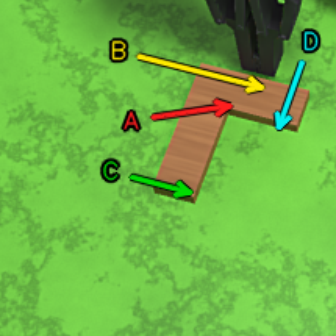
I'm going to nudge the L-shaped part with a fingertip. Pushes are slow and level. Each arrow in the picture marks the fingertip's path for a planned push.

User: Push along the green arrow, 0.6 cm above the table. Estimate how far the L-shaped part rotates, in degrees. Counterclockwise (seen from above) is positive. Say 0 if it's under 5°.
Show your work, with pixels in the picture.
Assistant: The push goes from (132, 177) to (189, 192).
In the picture, it goes mostly right.
The center of mass is at (221, 122).
The push's line passes below the center of mass.
Pushing right, below the center of mass, turns it counterclockwise.
Answer: 27
